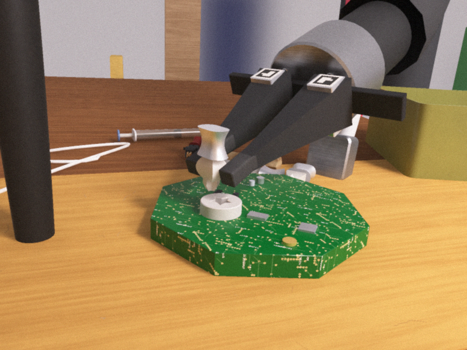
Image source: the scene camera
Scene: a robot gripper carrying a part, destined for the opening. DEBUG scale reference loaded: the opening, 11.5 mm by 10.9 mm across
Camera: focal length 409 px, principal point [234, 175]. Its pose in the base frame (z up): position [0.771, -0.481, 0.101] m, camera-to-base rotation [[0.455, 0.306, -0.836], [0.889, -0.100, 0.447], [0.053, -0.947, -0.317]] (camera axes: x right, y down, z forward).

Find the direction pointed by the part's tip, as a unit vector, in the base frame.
[0.00, 0.00, -1.00]
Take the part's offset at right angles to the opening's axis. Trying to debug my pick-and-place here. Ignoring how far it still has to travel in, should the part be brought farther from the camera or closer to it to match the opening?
Closer
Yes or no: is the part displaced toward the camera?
No
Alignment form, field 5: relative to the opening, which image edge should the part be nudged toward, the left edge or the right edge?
Right edge
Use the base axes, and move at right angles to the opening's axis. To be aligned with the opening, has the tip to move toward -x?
no
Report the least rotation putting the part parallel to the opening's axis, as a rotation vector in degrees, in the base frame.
[0, 0, 0]
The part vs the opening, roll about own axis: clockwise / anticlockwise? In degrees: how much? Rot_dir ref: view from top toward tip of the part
Unclear from this view: probably between 52.0° clockwise and 24.0° clockwise. I'd look again from closer, or from another side.
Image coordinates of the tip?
[211, 189]
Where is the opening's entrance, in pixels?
[221, 200]
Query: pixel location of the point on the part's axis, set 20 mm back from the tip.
[212, 154]
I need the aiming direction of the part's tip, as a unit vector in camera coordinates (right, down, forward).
[-0.05, 0.95, 0.32]
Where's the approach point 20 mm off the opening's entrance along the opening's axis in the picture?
[222, 164]
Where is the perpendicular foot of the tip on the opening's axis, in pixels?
[221, 194]
